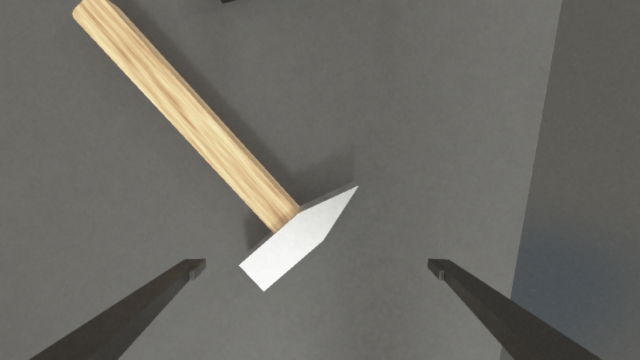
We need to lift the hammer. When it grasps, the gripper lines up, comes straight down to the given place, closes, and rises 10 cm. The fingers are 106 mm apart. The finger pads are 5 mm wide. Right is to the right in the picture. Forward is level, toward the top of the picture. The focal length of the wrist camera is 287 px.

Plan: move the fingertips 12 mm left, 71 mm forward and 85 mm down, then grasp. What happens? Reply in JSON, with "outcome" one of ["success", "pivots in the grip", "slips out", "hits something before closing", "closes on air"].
{"outcome": "hits something before closing"}

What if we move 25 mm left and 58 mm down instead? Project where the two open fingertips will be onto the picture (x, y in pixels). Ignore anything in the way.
[202, 228] and [358, 228]

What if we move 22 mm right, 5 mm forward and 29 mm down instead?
[263, 233] and [445, 233]

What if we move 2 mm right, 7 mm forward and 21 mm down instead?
[223, 235] and [416, 235]

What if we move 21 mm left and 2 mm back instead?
[162, 266] and [383, 266]

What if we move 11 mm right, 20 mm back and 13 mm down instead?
[238, 289] and [437, 289]

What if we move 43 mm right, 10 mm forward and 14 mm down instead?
[297, 234] and [498, 234]

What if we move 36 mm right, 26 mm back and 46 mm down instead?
[290, 272] and [453, 273]

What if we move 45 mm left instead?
[112, 262] and [334, 263]
